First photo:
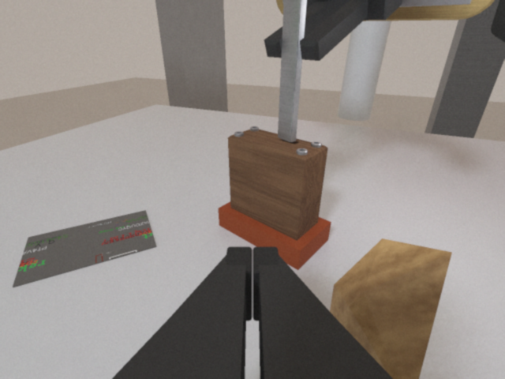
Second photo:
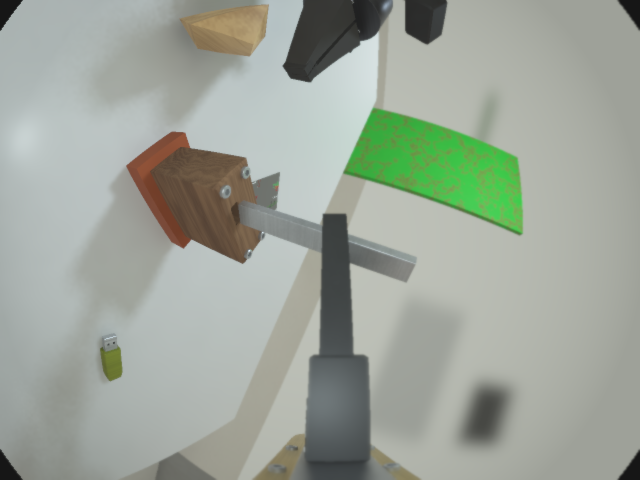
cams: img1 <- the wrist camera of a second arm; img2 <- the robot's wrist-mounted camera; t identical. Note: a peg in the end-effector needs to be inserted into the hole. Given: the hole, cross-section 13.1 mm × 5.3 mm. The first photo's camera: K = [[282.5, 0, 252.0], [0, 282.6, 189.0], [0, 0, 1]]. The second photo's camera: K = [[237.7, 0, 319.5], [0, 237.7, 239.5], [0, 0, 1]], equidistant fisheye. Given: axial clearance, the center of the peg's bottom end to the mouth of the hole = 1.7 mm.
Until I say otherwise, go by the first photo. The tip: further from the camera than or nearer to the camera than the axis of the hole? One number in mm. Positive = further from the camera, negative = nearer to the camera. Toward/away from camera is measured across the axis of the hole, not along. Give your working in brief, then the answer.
The first photo: tip at (286, 139), hole at (288, 140)
The second photo: tip at (242, 212), hole at (237, 214)
Let g be the gap along the axis, d the offset away from the first photo's camera, and s the offset to the right in the first photo
s ≈ -1.4 mm
In the first photo it looks 1.0 mm out along the axis: 0.95 g + 0.32 d = 1.0
In the second photo it looks -1.9 mm across the axis (down is positive): 1.0 d - 0.03 s = -1.9
Solving: g = 1.7 mm, d = -1.9 mm
Final answer: -1.9
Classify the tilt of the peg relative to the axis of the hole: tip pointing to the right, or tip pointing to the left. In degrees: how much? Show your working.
Tip at (286, 139)
50 mm back along its center line: (291, 53)
If it were straight, that would be at (291, 53)
The difference has a component of 0.0 px to the left
At about 1.79 px/mm, that's 0.0 / 1.79 = 0.0 mm
Its tail end leans asin(0.0 / 50) = 0° that way
Final answer: 0°
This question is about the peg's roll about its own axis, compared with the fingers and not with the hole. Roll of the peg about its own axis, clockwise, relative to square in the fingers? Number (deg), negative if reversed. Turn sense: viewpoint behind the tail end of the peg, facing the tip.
+13
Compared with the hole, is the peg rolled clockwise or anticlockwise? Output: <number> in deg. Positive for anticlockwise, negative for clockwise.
-13
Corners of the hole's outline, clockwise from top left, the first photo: (278, 139), (282, 137), (299, 141), (294, 143)
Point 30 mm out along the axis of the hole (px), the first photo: (291, 93)
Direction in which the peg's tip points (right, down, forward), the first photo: [0.00, 0.88, 0.48]
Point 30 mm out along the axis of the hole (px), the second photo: (284, 230)
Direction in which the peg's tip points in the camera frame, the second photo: [-0.92, -0.31, 0.24]
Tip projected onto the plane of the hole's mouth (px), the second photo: (239, 211)
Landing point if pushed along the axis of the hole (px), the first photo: (286, 141)
